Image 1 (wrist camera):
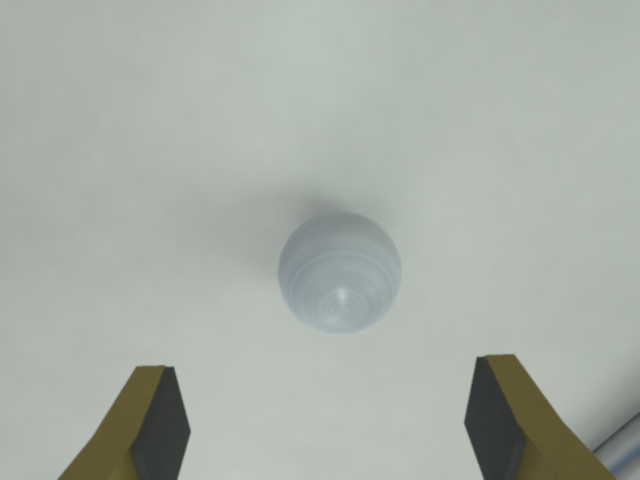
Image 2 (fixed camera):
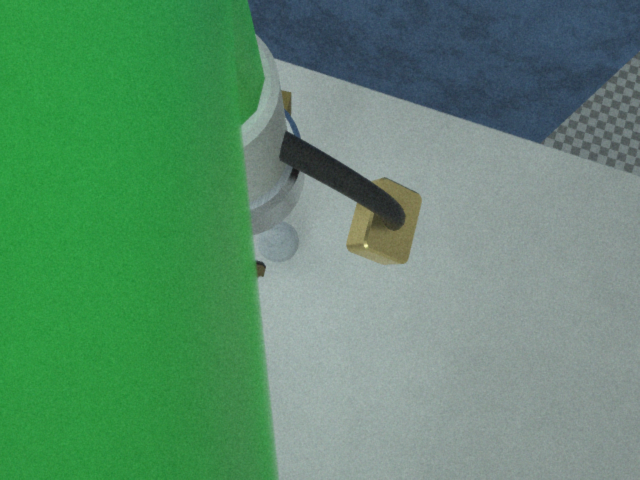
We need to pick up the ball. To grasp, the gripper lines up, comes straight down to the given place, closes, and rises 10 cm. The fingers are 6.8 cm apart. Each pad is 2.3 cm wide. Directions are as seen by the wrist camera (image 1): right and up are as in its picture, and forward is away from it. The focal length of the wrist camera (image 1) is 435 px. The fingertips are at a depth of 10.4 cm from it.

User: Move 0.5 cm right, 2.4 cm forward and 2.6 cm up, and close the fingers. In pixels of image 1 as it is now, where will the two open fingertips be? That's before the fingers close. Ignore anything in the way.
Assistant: (226, 279) and (458, 272)

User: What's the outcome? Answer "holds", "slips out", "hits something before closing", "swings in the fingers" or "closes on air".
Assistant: holds

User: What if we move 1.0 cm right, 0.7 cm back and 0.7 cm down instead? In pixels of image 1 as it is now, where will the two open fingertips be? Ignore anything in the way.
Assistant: (218, 442) and (525, 433)
